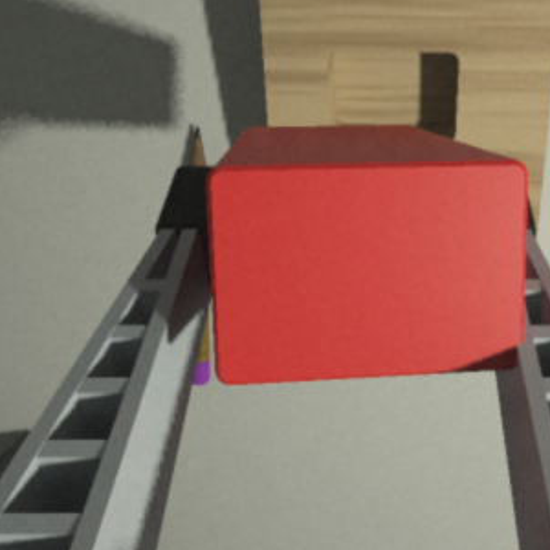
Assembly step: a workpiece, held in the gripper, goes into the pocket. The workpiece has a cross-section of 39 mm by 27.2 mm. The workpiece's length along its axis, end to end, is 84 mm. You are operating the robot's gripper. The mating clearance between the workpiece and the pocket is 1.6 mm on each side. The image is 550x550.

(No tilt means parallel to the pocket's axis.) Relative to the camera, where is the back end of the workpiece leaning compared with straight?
Toward the camera
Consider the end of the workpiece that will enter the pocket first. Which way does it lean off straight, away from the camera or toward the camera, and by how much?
Away from the camera, 18.8°
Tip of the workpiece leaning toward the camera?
No
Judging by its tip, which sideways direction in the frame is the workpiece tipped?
Left
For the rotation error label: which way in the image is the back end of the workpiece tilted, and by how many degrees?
Right, 7.0°
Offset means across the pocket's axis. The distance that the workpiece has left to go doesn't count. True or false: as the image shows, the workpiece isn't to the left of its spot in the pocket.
False
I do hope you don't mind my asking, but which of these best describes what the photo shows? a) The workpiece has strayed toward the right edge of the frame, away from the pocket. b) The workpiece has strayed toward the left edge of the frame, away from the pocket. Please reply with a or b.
b
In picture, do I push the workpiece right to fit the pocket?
Yes
